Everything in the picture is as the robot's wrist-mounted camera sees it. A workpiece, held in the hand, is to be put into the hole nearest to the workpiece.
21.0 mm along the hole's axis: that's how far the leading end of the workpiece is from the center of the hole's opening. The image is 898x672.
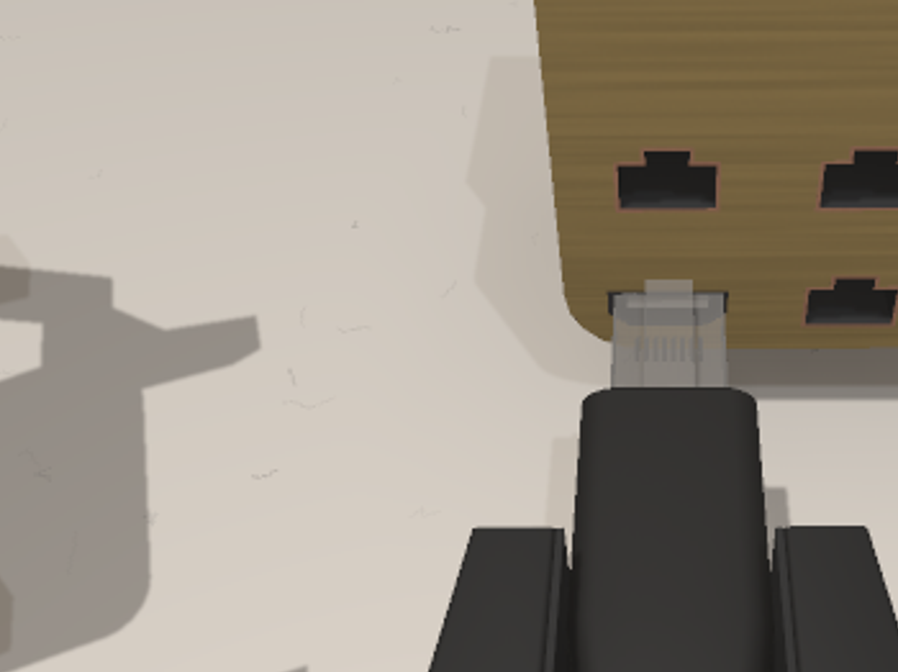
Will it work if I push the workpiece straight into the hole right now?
Yes. It's lined up and straight, so slide it straight in.
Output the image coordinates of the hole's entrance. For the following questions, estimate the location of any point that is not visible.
[667, 187]
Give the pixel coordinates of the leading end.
[668, 313]
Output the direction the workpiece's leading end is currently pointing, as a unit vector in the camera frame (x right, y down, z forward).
[0.00, -0.70, 0.72]
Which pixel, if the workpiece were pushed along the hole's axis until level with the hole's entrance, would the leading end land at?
[667, 187]
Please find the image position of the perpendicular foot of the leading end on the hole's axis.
[668, 313]
